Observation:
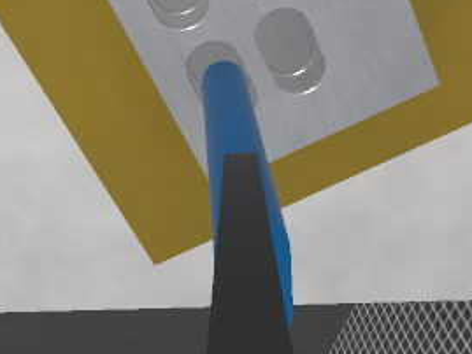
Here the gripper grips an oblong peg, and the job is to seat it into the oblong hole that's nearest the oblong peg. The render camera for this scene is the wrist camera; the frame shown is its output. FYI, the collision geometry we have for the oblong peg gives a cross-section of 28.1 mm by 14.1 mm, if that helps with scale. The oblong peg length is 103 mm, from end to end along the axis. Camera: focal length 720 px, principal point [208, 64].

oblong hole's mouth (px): [222, 84]
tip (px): [225, 102]
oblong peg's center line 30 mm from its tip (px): [230, 136]
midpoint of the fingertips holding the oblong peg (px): [244, 236]
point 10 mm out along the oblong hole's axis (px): [226, 97]
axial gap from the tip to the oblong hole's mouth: 8 mm
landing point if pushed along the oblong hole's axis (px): [222, 92]
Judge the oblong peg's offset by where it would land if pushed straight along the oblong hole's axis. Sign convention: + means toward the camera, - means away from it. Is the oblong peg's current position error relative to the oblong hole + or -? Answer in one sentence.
The error is -.
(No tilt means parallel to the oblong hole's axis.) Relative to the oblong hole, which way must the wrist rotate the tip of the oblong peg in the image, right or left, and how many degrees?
Left, 2 degrees
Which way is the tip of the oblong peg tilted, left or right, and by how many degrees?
Right, 2 degrees
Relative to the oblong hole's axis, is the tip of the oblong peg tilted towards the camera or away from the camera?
away
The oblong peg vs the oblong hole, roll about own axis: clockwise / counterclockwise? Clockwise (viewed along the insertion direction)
clockwise
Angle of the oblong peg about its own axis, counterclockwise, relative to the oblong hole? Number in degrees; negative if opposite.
-21
